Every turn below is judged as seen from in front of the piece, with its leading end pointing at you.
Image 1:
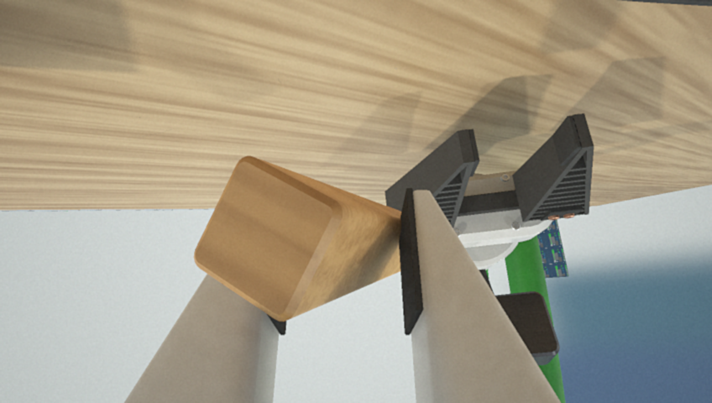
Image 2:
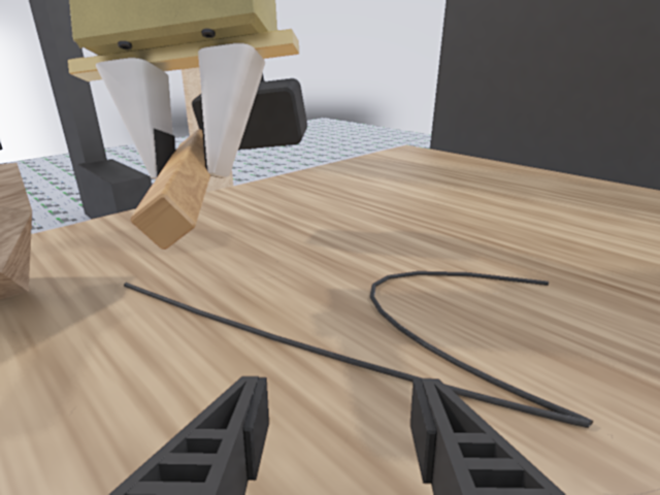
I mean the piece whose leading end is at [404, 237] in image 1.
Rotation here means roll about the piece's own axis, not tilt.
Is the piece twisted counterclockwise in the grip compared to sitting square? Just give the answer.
yes
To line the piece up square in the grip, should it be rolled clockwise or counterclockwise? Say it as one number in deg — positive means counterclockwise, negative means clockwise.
-28
